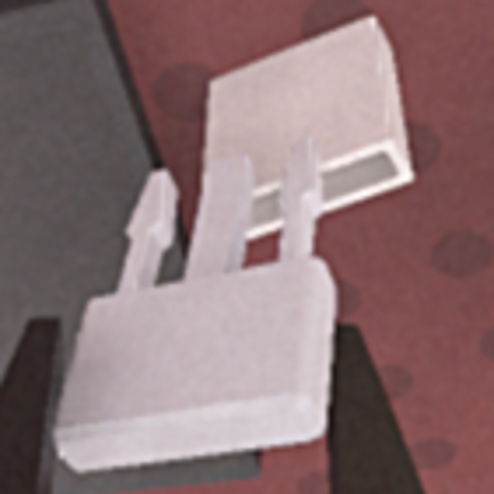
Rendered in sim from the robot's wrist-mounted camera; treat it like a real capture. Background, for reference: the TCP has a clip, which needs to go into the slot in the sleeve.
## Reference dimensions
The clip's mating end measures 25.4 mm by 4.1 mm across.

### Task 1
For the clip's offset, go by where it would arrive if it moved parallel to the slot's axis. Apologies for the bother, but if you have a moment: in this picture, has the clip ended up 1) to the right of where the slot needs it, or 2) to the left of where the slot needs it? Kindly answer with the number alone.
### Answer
2
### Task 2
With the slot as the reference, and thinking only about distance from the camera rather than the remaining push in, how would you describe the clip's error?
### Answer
Closer to the camera than the target
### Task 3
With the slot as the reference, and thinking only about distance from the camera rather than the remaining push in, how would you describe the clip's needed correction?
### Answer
Further from the camera
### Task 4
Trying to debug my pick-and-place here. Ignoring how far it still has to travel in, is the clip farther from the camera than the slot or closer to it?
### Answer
Closer
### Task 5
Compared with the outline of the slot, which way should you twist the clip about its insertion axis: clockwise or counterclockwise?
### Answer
Twist it counterclockwise.
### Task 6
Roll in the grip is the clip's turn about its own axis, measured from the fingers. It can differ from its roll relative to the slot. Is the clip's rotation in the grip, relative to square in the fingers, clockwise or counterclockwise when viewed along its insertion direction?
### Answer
Counterclockwise
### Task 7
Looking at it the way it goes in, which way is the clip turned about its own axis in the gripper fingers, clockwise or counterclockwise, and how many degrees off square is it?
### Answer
23° counterclockwise
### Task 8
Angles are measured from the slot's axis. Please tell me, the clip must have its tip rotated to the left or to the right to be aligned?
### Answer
To the left.
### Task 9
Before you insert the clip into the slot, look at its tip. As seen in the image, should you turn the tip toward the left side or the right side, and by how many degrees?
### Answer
The left side, 5 degrees
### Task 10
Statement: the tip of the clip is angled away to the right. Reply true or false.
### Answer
true
